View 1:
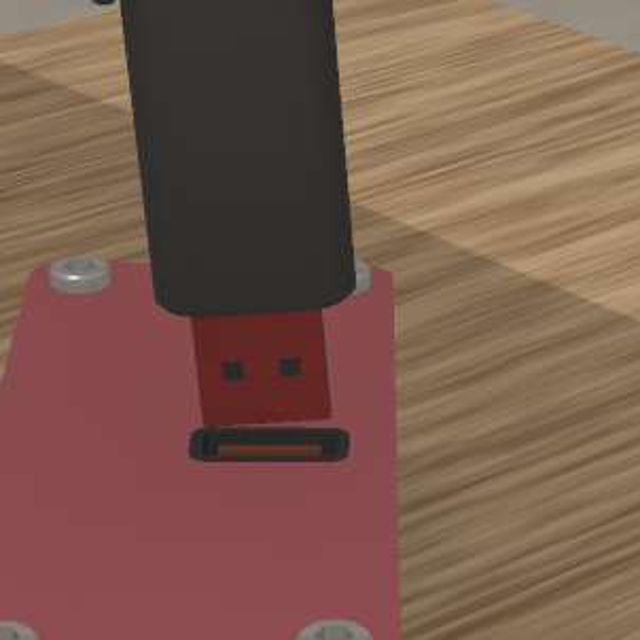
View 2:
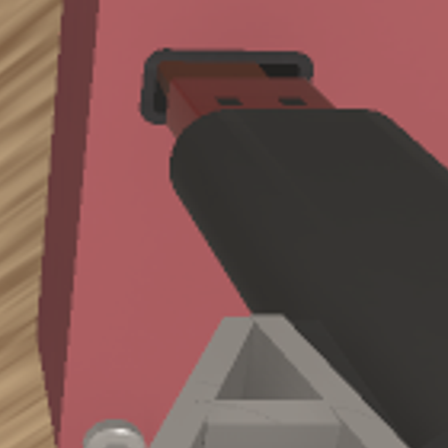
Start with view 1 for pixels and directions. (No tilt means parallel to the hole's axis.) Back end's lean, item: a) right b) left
b
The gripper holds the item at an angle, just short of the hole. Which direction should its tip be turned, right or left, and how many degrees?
Left, 4.2 degrees
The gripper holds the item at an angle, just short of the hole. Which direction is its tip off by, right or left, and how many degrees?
Right, 4.2 degrees
